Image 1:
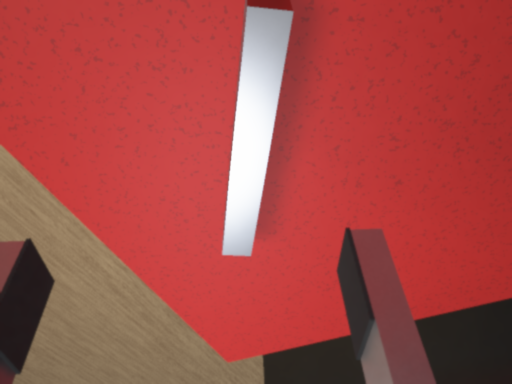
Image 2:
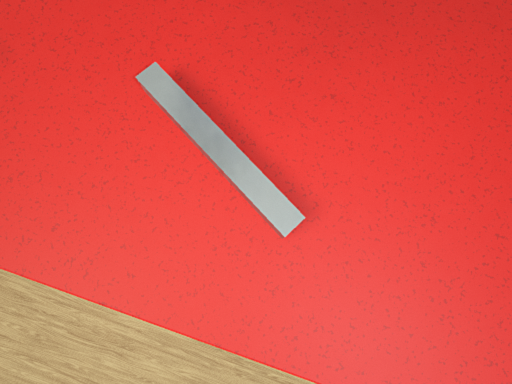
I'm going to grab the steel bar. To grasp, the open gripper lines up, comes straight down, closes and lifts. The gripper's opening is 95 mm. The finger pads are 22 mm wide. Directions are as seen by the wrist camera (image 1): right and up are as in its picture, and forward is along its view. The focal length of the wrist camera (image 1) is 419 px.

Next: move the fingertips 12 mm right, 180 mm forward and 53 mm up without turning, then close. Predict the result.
It's held firmly, and lifts cleanly.

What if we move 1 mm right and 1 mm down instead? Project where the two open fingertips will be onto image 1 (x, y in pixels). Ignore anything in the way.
[45, 264] and [342, 254]

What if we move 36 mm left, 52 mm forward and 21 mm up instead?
[22, 193] and [236, 186]

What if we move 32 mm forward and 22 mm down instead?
[84, 301] and [324, 292]

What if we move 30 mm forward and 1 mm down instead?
[83, 251] and [325, 242]
